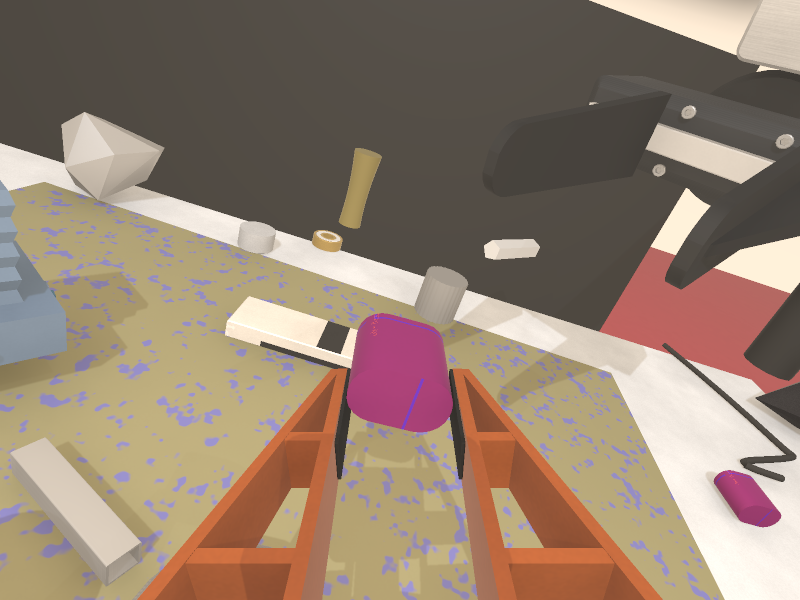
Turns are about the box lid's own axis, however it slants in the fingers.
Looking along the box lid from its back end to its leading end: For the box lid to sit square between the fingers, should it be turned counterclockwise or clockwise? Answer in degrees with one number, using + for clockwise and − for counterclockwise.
-17
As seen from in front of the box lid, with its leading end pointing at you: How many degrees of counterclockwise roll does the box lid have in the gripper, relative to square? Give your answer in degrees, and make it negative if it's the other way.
+17
